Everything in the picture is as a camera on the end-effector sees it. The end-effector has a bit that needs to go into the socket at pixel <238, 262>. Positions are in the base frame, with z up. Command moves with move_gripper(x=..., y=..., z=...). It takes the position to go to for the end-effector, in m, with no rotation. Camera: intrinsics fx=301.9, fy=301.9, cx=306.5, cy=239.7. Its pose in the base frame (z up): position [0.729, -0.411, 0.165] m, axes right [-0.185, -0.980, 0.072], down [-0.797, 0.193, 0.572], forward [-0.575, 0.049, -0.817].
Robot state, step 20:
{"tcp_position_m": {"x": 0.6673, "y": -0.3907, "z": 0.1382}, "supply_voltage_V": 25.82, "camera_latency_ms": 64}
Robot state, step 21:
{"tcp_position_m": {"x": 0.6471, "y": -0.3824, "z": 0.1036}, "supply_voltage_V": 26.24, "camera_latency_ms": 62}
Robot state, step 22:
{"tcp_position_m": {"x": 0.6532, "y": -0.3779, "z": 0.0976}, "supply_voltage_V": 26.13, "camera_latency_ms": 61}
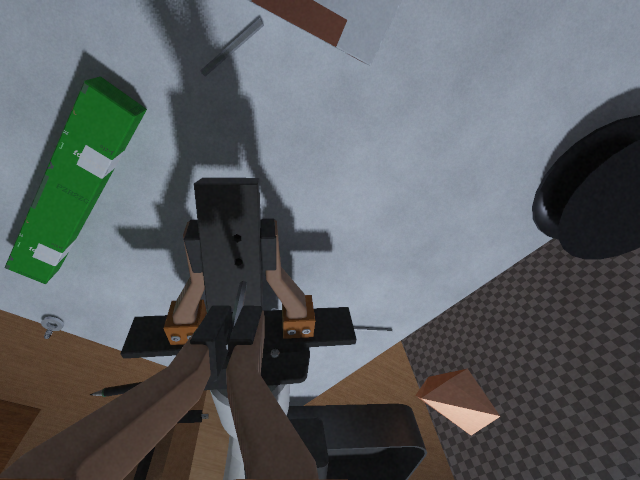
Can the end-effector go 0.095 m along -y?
move_gripper(x=0.6532, y=-0.4729, z=0.0976)
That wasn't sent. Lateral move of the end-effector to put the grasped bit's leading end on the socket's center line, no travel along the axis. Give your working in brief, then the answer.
Now at {"x": 0.6532, "y": -0.3779, "z": 0.0976}
Move by {"x": 0.0074, "y": 0.0004, "z": -0.0019}
x: 0.6532 + 0.0074 = 0.6606
y: -0.3779 + 0.0004 = -0.3775
z: 0.0976 - 0.0019 = 0.0957
=> move_gripper(x=0.6606, y=-0.3775, z=0.0957)
